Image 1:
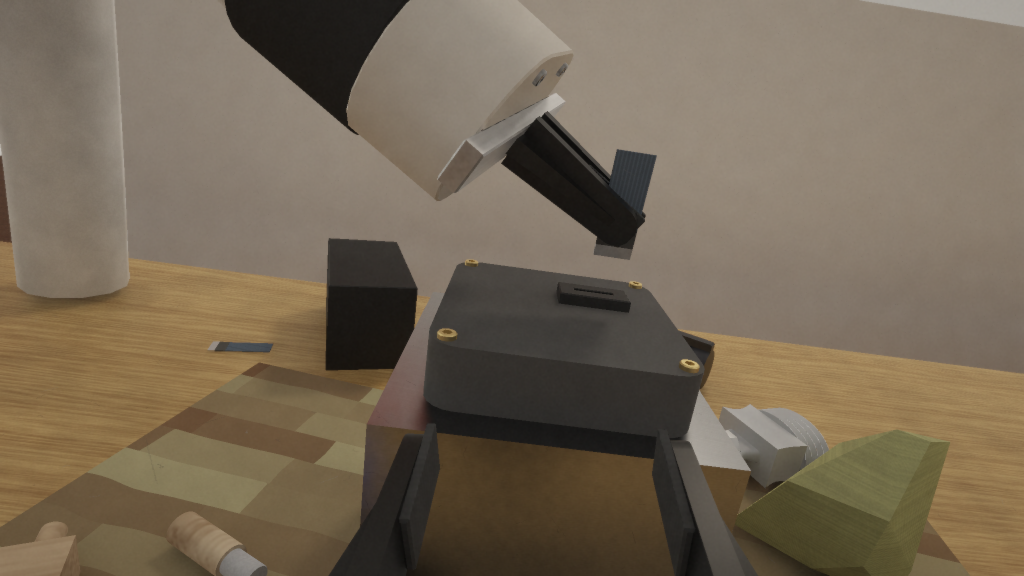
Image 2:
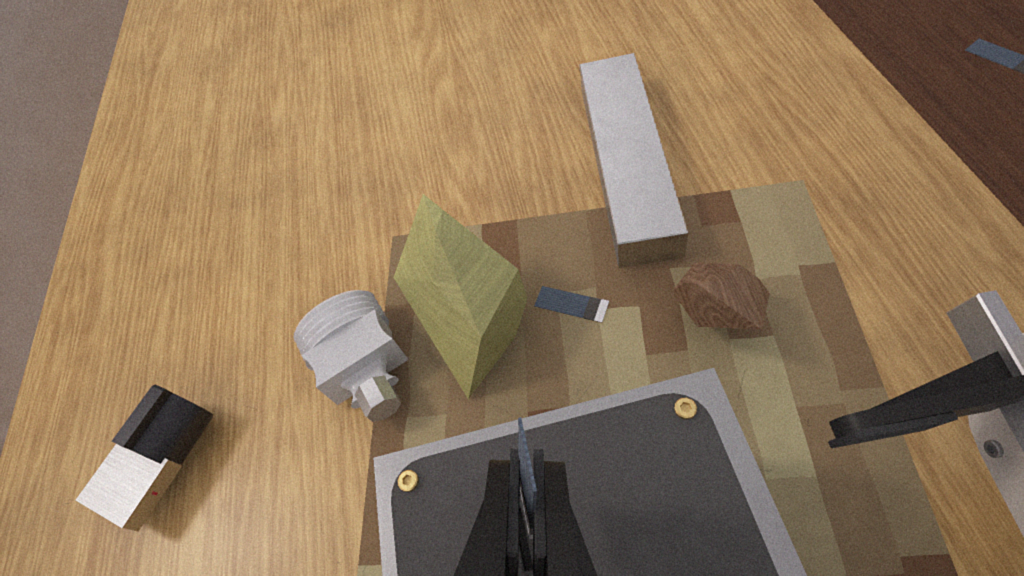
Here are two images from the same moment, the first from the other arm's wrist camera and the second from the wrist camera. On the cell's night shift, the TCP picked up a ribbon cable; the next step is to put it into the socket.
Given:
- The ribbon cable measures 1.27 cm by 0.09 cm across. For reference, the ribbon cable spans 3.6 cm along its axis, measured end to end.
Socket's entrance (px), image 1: [593, 291]
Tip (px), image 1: [611, 256]
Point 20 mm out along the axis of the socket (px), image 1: [603, 237]
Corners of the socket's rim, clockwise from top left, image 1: [574, 287], [612, 293], [613, 295], [574, 289]
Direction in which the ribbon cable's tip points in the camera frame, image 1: [-0.14, 0.88, 0.45]
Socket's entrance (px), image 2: [522, 538]
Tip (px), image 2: [525, 508]
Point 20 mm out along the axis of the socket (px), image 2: [506, 522]
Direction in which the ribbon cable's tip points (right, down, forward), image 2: [0.03, 0.56, 0.83]
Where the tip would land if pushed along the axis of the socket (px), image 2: [535, 520]
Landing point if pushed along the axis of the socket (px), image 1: [603, 296]
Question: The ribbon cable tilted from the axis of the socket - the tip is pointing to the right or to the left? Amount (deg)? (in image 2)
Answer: 10° left
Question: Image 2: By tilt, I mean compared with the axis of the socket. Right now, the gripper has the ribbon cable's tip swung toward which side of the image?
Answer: Left
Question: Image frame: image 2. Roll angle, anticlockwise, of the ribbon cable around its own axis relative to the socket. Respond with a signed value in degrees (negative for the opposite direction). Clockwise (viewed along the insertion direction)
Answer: -1
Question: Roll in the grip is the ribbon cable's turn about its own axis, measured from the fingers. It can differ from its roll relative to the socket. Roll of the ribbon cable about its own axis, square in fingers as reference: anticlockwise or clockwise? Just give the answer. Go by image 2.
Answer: Anticlockwise
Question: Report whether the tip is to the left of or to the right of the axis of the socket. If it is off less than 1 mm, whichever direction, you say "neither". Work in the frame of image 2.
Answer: Right
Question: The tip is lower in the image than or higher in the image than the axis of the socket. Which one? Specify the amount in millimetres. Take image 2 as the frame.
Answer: 4 mm higher
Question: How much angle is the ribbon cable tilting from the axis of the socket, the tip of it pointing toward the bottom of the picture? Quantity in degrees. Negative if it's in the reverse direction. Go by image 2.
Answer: 2
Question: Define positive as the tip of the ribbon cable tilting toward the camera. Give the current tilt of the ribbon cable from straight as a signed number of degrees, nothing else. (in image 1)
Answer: -10
